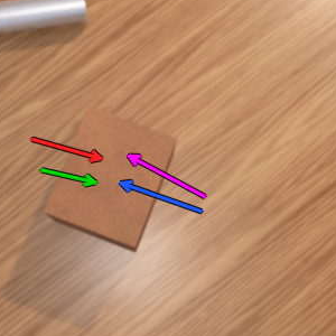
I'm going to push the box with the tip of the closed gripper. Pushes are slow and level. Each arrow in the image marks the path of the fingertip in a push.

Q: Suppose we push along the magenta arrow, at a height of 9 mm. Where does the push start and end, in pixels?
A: From (204, 196) to (129, 156)

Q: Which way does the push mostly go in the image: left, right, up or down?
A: left

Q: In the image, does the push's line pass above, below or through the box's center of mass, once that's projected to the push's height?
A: Above it

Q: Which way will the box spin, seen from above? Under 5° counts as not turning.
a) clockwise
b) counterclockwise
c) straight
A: b
